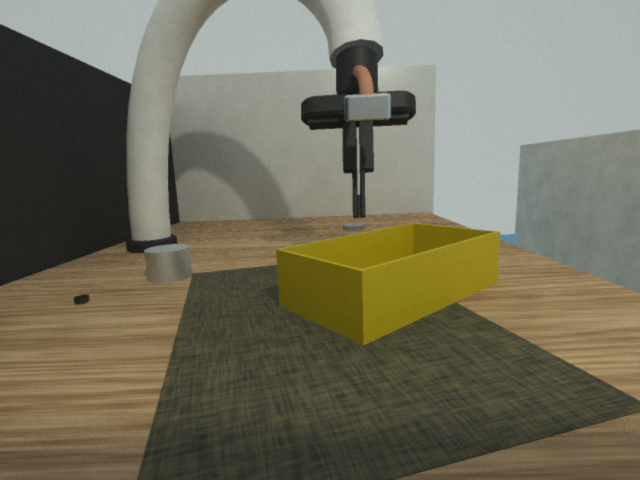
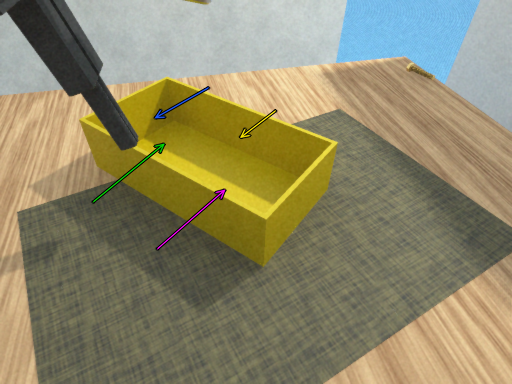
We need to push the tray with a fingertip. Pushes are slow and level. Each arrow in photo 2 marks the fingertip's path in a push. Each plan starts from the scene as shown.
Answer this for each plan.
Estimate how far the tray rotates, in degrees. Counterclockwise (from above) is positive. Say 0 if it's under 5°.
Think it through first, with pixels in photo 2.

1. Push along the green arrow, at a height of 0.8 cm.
Center of mass: [207, 162]
Path: [93, 201] to [163, 144]
Looking along the push, its line passes 7.1 cm left of the center of mass.
Pushing on the left turns it clockwise.
Answer: -29

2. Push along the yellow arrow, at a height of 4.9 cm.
Center of mass: [207, 162]
Path: [275, 110] to [241, 137]
Looking along the push, its line passes 2.5 cm left of the center of mass.
Pushing on the left turns it clockwise.
Answer: -14
